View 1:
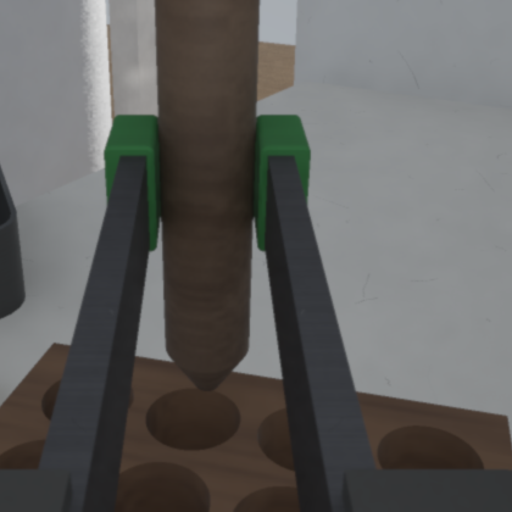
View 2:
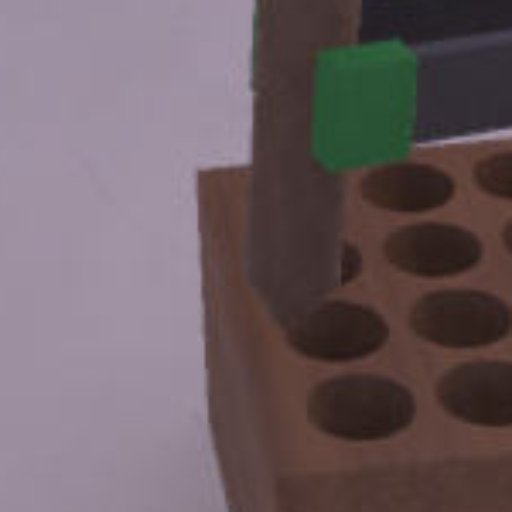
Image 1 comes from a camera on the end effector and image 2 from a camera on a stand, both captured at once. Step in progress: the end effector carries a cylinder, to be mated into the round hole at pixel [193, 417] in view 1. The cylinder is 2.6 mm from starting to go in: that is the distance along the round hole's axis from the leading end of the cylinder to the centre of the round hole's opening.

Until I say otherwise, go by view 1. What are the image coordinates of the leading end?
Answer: (207, 383)
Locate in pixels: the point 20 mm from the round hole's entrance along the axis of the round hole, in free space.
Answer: (192, 334)
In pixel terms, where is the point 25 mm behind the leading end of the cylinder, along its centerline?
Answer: (207, 287)
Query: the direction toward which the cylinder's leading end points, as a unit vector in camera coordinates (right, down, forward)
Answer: [0.00, 0.90, 0.44]
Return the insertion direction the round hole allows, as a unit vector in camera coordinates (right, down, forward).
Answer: [0.00, 0.93, 0.36]
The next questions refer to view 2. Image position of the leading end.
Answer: (289, 321)
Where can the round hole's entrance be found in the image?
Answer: (335, 330)
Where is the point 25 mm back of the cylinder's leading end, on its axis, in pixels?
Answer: (296, 206)
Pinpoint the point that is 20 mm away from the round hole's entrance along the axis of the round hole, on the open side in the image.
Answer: (334, 240)
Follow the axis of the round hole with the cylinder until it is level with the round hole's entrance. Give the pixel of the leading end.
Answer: (289, 333)
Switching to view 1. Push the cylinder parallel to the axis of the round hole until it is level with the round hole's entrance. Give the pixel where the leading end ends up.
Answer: (207, 393)
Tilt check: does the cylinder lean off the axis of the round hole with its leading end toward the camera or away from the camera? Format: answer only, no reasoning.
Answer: away
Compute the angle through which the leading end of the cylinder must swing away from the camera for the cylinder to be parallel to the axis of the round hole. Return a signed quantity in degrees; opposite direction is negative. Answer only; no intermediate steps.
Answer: -5
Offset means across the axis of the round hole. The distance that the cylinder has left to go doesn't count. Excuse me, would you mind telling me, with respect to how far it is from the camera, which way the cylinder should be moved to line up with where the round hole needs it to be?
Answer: Nearer the camera
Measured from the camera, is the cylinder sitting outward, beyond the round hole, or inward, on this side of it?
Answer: Outward
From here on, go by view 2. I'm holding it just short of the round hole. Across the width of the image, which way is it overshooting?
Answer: To the left.
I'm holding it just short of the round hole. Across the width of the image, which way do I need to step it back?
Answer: To the right.
